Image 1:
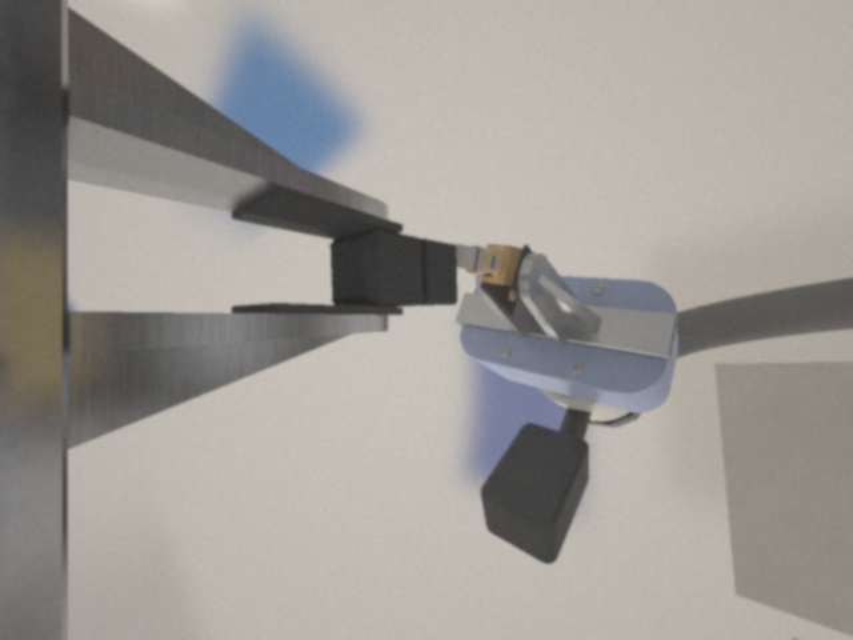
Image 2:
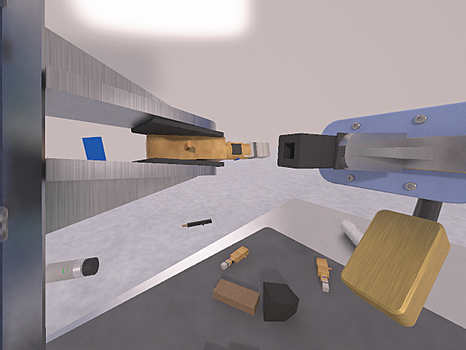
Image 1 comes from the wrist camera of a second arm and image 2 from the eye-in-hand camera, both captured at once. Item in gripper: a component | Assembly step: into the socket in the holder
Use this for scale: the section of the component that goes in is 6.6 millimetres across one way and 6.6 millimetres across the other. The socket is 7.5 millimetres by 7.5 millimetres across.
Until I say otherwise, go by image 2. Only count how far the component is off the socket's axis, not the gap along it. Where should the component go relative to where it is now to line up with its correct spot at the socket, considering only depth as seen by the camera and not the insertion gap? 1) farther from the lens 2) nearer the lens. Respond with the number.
2

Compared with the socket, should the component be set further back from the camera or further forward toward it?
Further forward

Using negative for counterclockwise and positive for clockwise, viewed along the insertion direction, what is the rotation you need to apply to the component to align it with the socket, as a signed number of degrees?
+12°

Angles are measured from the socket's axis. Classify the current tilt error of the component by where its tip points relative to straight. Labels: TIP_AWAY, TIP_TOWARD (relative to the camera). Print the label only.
TIP_AWAY

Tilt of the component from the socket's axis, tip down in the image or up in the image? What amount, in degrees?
up, 1°

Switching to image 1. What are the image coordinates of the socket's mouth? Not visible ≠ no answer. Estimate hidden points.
(434, 276)

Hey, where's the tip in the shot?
(451, 255)

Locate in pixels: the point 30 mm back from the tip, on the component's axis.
(503, 265)

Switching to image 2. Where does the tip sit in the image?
(265, 150)

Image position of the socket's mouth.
(288, 151)

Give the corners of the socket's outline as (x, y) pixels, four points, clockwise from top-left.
(283, 143), (294, 142), (293, 159), (282, 158)

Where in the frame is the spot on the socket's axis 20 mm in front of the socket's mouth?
(251, 150)

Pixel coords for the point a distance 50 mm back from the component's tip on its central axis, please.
(158, 151)

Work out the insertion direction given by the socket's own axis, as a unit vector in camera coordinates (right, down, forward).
[0.92, -0.03, 0.39]

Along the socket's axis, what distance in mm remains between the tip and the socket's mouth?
8.0 mm

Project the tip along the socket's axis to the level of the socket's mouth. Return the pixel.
(279, 151)

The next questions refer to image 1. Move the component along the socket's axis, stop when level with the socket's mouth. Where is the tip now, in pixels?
(434, 252)
